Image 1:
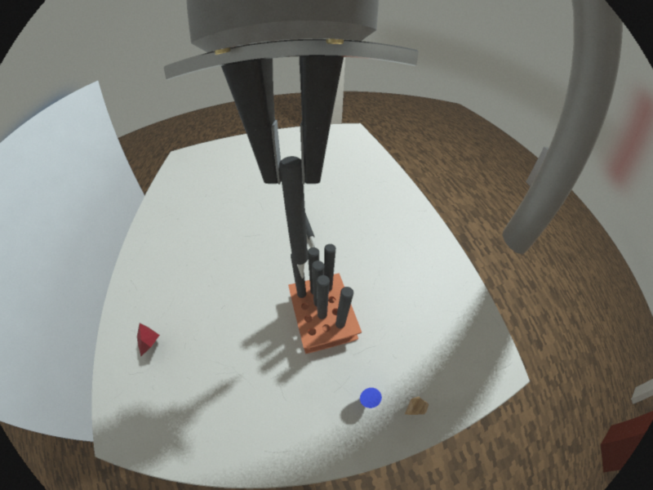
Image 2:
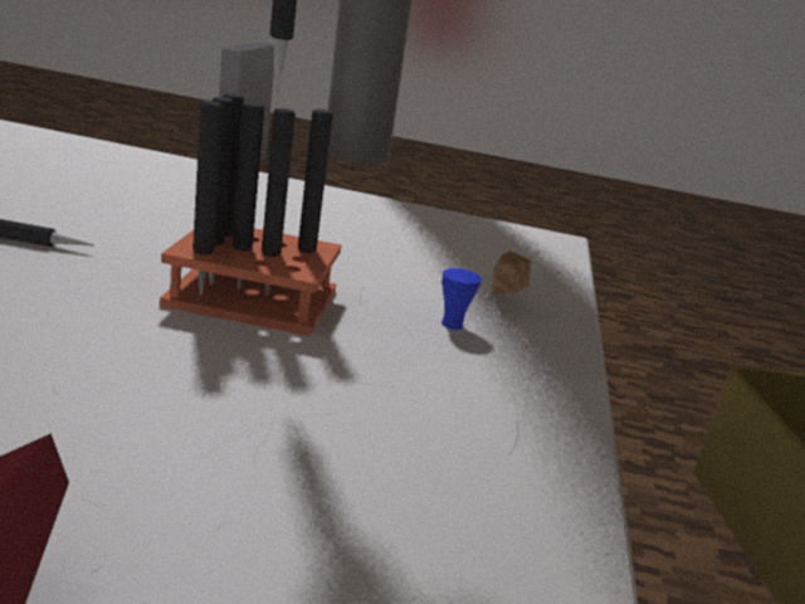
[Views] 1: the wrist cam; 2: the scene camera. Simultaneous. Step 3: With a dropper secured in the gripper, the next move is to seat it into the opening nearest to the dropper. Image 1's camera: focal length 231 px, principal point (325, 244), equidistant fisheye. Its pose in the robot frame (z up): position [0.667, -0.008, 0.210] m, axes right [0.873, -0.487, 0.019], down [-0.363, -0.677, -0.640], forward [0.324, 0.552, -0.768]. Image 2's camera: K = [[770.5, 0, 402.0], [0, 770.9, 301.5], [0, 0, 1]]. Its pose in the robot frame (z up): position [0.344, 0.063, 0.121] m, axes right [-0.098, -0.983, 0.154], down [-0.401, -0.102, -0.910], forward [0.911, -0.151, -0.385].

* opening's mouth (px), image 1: (308, 318)
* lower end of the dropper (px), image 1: (302, 277)
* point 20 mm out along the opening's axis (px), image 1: (307, 311)
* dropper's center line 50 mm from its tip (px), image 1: (297, 230)
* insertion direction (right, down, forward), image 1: [-0.02, 0.64, 0.77]
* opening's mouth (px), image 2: (262, 263)
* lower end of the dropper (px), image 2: (276, 92)
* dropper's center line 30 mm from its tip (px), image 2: (282, 21)
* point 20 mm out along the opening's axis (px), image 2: (266, 223)
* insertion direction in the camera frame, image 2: [-0.15, 0.91, 0.38]
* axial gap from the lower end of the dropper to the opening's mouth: 81.6 mm
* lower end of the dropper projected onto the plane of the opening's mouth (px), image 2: (261, 263)
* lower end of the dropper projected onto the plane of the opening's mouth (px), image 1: (307, 318)
